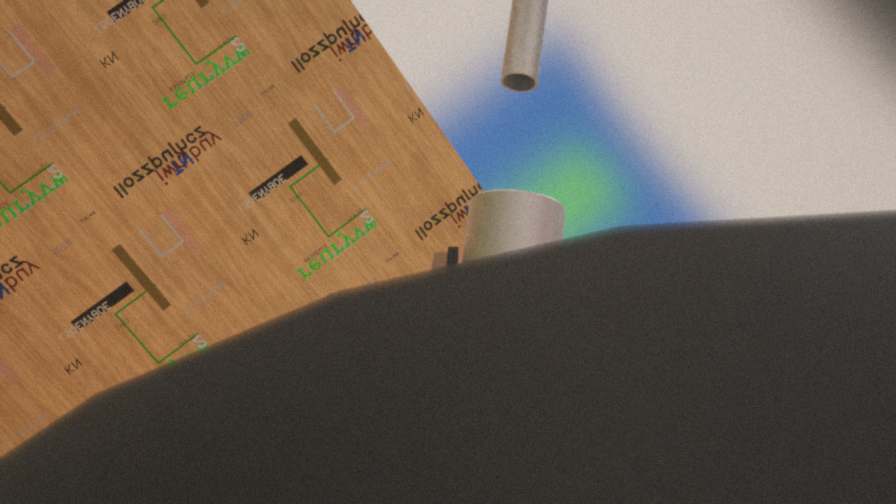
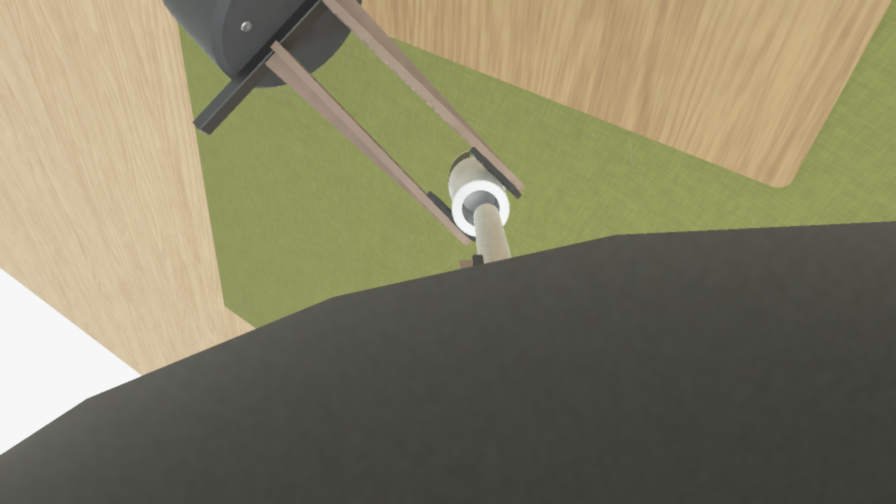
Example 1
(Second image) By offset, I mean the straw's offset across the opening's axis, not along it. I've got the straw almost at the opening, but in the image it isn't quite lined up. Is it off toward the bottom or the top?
top
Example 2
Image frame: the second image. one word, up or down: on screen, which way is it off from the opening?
up
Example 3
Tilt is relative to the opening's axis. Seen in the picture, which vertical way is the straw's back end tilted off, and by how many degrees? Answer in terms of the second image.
Down, 2°
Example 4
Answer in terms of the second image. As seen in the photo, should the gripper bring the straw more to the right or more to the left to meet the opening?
It should bring it more to the left.
